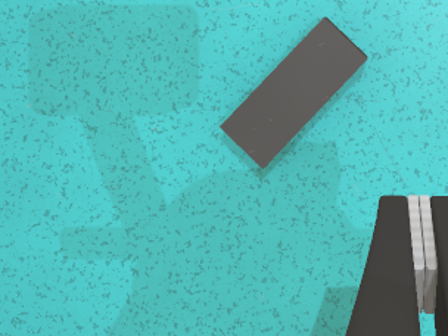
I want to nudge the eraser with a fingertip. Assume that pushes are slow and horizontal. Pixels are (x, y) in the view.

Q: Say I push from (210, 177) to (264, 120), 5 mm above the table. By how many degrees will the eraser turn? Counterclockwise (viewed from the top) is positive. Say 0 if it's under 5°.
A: 0
